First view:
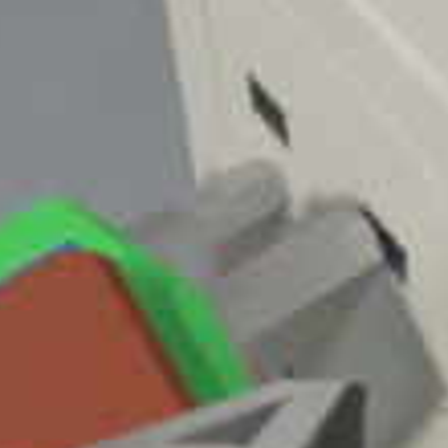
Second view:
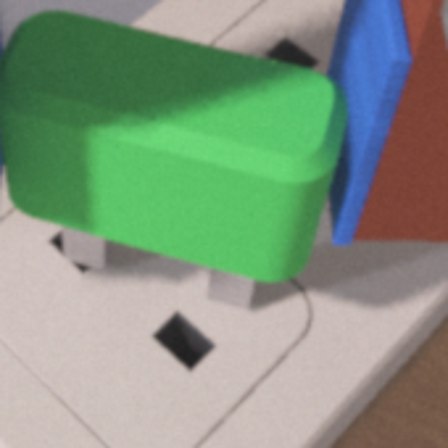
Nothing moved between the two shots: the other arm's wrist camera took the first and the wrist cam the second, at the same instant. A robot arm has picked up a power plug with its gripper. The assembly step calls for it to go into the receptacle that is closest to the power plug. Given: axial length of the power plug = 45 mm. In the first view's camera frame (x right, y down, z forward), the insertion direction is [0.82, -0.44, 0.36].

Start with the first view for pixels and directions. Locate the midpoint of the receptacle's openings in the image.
[324, 175]
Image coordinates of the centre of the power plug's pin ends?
[316, 202]
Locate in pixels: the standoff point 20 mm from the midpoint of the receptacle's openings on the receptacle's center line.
[146, 262]
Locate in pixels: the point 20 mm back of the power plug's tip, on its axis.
[147, 302]
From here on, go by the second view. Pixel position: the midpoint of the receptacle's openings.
[130, 292]
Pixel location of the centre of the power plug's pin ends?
[158, 274]
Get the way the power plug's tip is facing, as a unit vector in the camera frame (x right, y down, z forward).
[-0.03, 0.59, 0.81]
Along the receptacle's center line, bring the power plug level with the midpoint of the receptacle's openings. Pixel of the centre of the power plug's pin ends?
[158, 276]
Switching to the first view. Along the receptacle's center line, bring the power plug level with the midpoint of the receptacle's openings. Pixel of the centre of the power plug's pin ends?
[321, 200]
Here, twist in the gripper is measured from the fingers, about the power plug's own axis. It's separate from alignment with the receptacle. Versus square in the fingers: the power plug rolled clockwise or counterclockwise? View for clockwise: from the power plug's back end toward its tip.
Clockwise
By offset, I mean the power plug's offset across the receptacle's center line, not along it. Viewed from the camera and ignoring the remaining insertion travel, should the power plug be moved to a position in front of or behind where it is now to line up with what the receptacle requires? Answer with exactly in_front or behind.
in_front
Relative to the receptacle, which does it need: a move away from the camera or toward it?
toward
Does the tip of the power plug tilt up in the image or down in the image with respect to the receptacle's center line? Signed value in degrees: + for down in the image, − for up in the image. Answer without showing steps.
-4.2
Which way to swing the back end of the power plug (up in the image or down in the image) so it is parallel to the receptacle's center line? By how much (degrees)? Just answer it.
Up, 4.2°
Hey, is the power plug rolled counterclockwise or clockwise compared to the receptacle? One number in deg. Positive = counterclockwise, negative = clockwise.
+27.3
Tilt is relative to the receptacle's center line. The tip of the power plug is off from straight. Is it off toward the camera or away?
toward
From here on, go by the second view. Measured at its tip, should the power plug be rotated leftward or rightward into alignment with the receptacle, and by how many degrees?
Rightward, 1.5°
